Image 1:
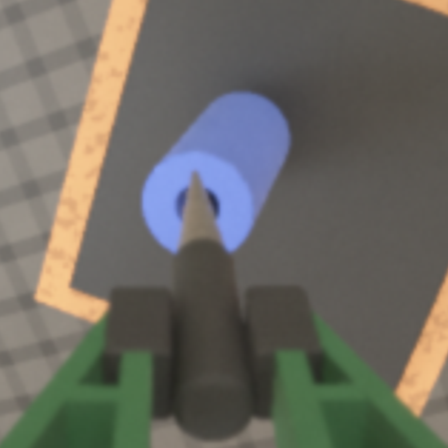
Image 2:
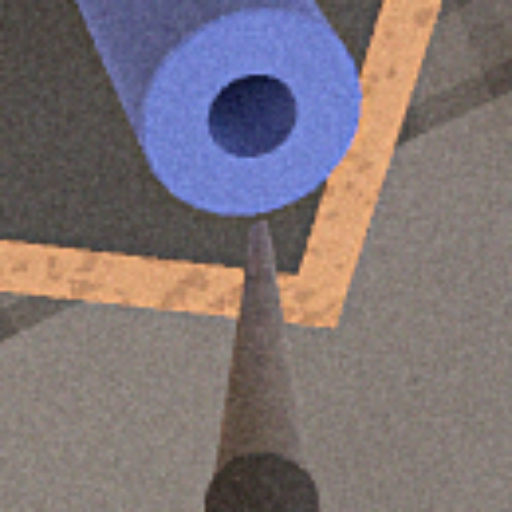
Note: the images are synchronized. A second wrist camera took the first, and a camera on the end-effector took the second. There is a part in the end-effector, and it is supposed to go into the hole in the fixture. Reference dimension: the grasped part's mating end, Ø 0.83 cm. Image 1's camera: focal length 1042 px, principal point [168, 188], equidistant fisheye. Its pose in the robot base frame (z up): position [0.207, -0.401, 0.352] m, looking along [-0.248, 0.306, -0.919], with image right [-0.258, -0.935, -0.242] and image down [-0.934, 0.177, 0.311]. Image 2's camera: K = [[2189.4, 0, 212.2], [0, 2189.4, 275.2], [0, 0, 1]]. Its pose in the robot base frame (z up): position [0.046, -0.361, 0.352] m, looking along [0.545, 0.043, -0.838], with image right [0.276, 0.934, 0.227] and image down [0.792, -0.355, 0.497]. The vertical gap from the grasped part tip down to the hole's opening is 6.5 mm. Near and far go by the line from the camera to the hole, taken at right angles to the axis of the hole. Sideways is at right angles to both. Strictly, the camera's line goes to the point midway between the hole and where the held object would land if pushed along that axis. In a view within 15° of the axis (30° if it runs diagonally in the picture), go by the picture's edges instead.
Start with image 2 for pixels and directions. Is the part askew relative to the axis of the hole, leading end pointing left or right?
right

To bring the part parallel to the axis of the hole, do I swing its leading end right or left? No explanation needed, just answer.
left

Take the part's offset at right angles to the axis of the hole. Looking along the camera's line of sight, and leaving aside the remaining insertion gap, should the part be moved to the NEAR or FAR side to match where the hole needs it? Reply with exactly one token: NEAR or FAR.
NEAR

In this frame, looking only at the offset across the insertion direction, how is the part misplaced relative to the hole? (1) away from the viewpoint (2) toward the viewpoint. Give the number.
1

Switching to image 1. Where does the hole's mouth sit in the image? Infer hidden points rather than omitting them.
[197, 207]

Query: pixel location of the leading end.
[195, 174]

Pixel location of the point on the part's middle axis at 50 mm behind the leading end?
[203, 282]

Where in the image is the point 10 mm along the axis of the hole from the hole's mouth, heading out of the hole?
[185, 224]

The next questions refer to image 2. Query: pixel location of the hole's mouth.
[252, 116]

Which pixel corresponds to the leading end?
[260, 227]

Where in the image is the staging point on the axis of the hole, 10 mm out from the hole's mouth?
[278, 162]

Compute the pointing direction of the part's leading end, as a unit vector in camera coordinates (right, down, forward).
[0.01, -0.51, 0.86]

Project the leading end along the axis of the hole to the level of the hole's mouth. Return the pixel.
[244, 196]

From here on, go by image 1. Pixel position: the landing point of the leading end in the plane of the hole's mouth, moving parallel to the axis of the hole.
[202, 164]
